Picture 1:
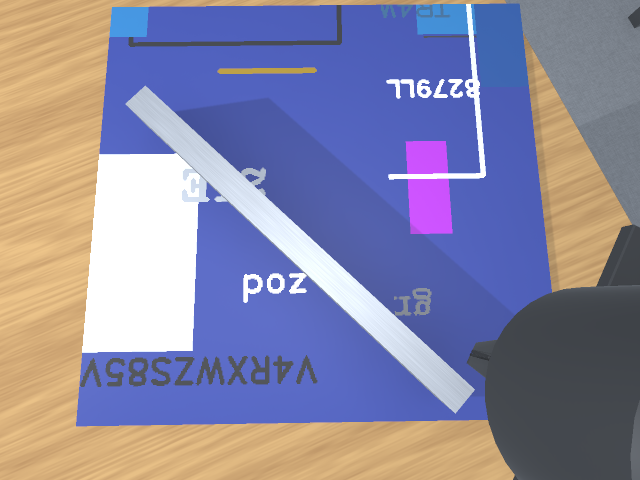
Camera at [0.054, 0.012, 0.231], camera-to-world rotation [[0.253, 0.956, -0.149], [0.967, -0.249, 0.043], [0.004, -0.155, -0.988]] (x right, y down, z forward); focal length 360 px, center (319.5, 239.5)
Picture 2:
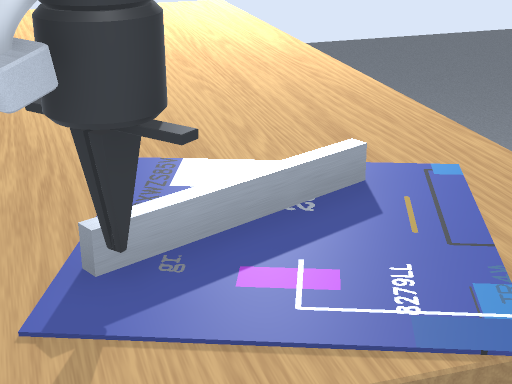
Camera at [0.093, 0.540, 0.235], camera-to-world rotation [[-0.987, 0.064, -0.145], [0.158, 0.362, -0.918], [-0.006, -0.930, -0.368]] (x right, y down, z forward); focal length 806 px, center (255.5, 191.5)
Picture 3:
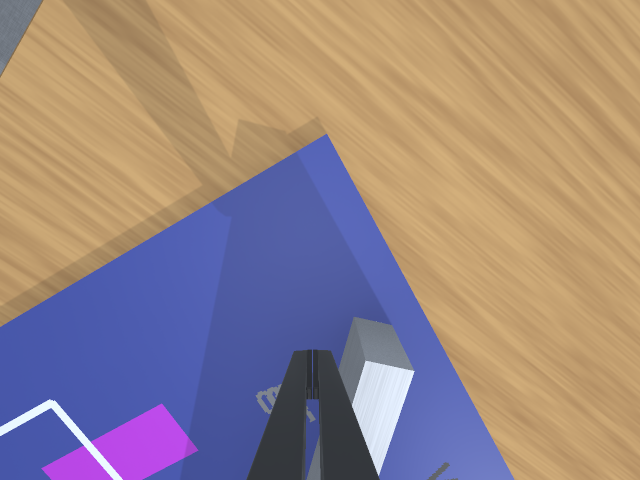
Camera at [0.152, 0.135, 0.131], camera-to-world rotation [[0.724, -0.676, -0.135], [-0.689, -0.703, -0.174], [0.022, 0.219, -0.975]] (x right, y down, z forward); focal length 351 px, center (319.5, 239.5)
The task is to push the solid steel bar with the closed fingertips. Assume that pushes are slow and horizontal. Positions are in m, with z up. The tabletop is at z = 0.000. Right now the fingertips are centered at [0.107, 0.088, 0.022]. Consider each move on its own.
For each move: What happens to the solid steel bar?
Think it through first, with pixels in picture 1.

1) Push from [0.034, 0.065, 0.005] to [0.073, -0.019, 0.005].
Center of mass: [291, 242]
Path: [392, 242] to [278, 339]
Looking along the push, its line passes 0.039 m left of the center of mass.
Pushing on the left turns it clockwise.
Answer: It slides, and turns clockwise by about 30° (seen from above).

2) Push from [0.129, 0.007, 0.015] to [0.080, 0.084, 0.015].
Center of mass: [291, 242]
Path: [343, 428] to [448, 307]
Looking along the push, its line passes 0.094 m right of the center of mass.
Pushing on the right turns it counterclockwise.
Answer: It slides, and turns counterclockwise by about 20° (seen from above).
